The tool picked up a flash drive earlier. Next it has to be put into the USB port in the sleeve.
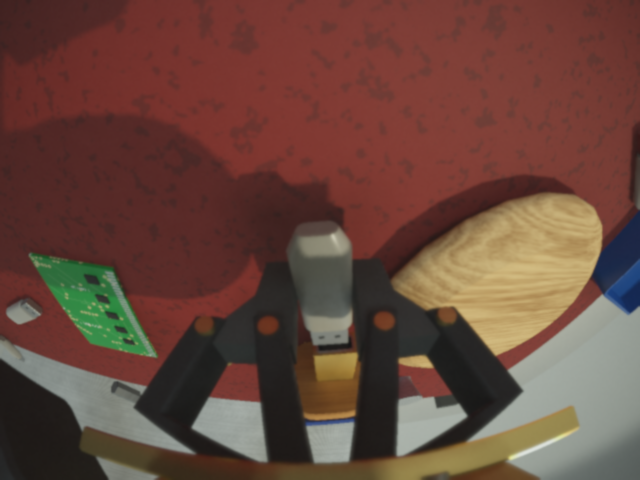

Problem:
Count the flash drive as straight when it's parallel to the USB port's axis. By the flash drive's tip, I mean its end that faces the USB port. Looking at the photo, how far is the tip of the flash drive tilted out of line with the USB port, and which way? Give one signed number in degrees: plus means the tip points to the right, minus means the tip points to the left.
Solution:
3°
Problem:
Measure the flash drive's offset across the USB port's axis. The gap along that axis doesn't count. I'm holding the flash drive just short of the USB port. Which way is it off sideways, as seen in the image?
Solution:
Left.
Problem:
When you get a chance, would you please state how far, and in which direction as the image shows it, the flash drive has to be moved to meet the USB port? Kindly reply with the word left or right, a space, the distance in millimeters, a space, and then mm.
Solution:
right 1.7 mm
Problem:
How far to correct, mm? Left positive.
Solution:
-1.7 mm
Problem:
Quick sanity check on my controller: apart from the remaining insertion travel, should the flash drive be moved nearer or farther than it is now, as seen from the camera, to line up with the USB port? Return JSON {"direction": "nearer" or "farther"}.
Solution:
{"direction": "farther"}
